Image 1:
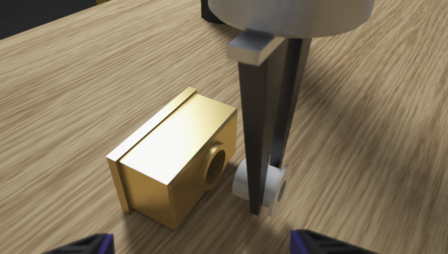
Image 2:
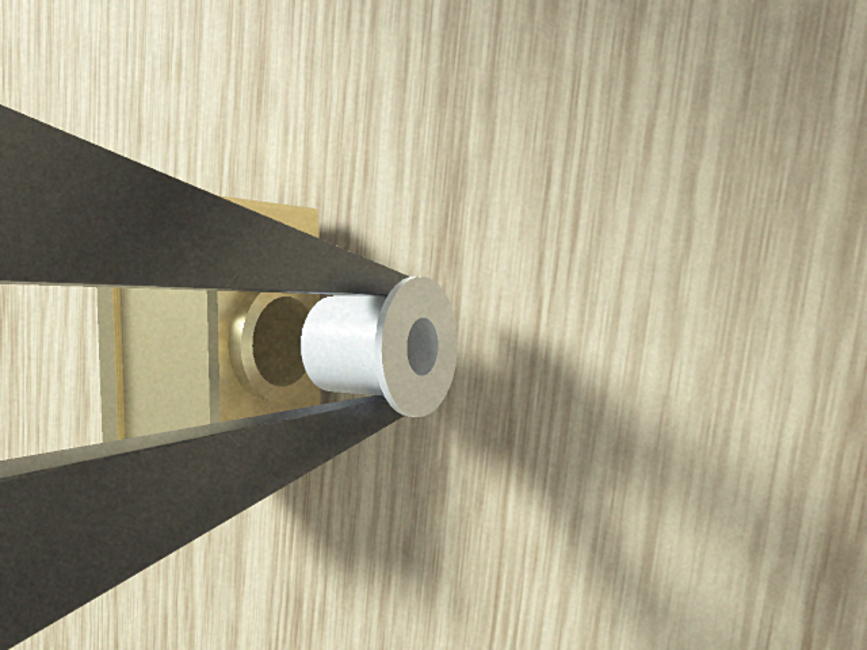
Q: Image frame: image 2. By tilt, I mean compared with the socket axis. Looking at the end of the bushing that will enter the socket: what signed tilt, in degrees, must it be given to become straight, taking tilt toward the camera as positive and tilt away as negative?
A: 2°
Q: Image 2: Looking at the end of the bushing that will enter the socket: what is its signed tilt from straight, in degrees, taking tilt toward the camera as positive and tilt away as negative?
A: -2°
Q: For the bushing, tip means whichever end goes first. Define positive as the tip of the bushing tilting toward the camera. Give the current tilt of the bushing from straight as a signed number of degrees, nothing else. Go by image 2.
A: -2
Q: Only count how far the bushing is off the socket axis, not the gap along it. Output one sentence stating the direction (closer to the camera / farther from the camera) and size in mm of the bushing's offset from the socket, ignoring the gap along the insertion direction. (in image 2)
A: The bushing is 1.4 mm closer to the camera.
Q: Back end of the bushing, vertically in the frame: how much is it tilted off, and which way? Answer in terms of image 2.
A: 2°, up
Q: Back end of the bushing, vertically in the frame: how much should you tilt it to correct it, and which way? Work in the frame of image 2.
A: 2°, down
